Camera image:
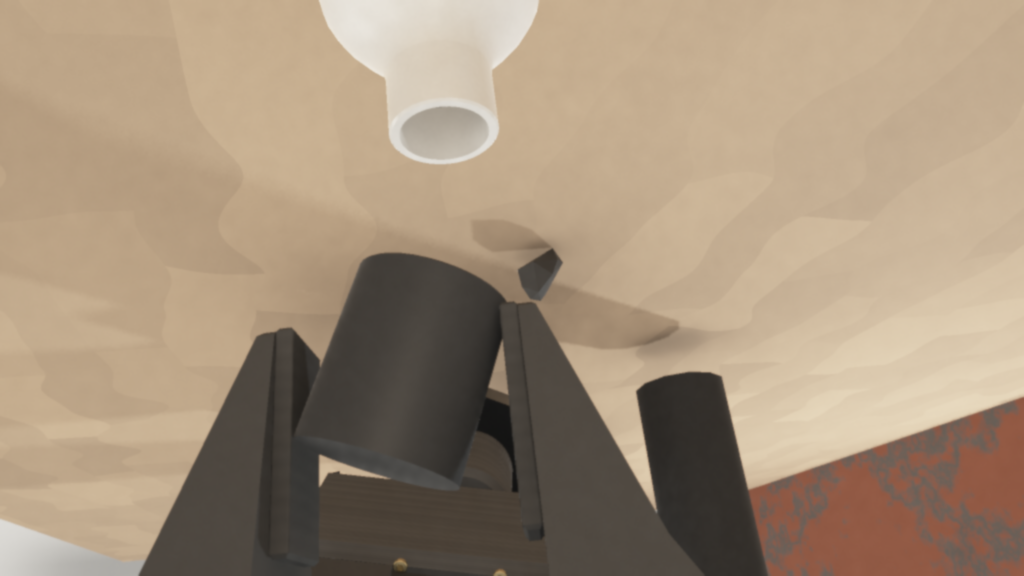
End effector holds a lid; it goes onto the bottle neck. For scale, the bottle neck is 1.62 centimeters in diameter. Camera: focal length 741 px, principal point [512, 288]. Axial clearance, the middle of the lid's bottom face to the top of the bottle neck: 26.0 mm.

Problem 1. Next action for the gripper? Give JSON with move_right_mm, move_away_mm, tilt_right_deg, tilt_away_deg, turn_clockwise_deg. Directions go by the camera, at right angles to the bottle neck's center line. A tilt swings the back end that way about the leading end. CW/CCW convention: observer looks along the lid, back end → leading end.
{"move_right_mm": 3.2, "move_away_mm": 2.5, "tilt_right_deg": 21, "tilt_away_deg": -1, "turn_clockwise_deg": 0}
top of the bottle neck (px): [444, 134]
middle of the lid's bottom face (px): [435, 290]
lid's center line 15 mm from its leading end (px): [399, 398]
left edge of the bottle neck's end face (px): [389, 138]
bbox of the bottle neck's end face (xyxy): [389, 99, 498, 165]
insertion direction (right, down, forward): [-0.12, -0.91, 0.40]
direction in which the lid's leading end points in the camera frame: [0.26, -0.89, 0.38]
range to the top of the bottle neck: 11.2 cm
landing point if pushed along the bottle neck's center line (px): [421, 125]
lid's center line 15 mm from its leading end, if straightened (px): [444, 401]
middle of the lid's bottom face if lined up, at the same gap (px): [459, 295]
